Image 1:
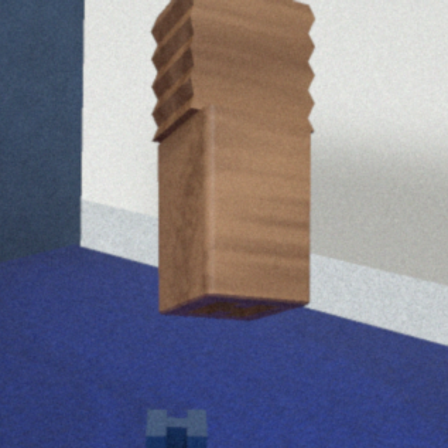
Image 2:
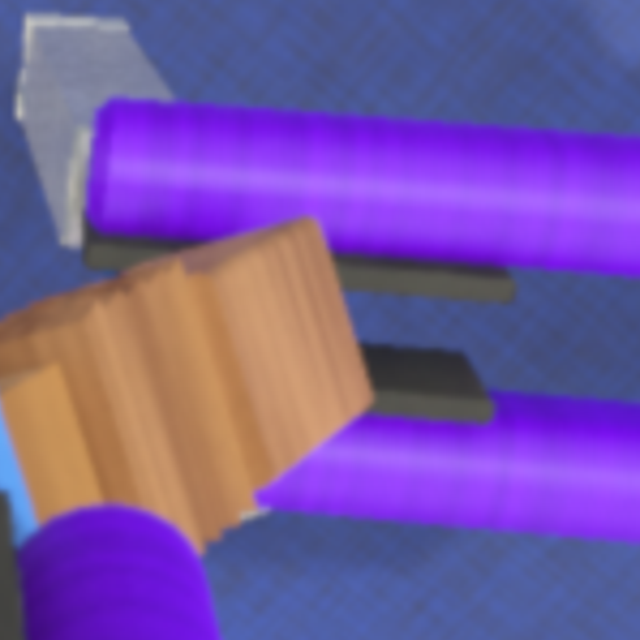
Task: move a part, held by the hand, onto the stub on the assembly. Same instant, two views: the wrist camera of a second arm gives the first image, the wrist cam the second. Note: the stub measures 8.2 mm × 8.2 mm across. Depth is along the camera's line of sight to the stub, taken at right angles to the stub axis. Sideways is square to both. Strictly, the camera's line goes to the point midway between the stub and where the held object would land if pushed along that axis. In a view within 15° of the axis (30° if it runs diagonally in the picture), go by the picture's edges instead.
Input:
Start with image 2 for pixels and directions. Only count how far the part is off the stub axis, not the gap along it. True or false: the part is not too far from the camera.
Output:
True
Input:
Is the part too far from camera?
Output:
No
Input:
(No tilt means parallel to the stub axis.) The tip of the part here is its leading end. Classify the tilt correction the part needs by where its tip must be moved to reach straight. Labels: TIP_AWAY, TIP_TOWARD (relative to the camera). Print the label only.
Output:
TIP_TOWARD
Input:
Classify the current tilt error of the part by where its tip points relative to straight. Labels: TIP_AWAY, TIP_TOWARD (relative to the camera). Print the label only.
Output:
TIP_AWAY
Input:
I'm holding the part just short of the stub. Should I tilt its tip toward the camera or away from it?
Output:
Toward the camera.
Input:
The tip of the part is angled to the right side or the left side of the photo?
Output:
It is angled to the right side.
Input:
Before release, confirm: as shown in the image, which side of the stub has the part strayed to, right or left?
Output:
Right
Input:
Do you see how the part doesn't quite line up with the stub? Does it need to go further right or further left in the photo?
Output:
It needs to go further left.
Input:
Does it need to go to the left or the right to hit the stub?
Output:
left
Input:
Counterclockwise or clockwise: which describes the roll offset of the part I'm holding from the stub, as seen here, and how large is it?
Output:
Counterclockwise, 26°.
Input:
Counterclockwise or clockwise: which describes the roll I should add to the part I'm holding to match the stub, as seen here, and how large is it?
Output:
Clockwise, 26°.
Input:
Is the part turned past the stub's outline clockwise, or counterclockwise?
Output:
counterclockwise
